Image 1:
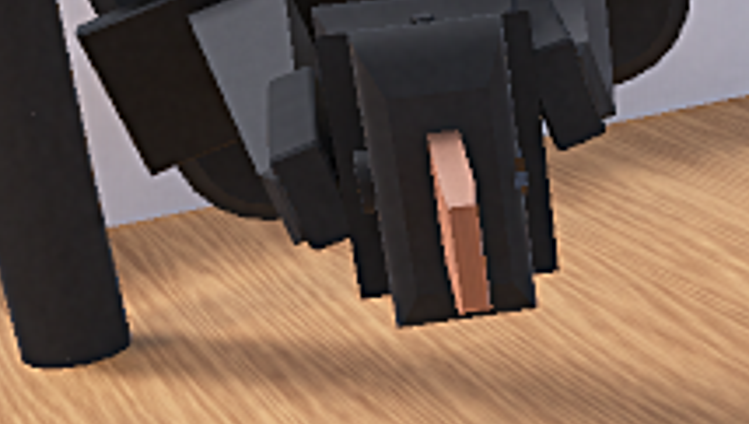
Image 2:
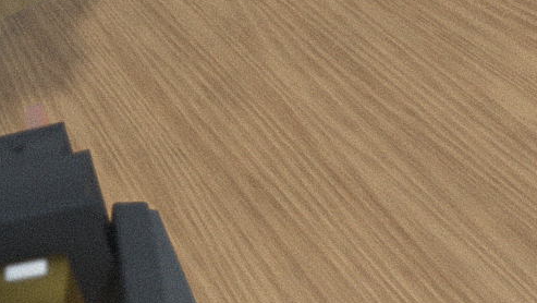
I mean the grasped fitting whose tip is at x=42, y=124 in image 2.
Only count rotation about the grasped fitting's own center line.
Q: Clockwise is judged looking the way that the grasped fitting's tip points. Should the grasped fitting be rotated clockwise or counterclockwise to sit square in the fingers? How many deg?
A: 15 degrees clockwise
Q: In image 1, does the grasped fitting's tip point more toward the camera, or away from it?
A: Toward
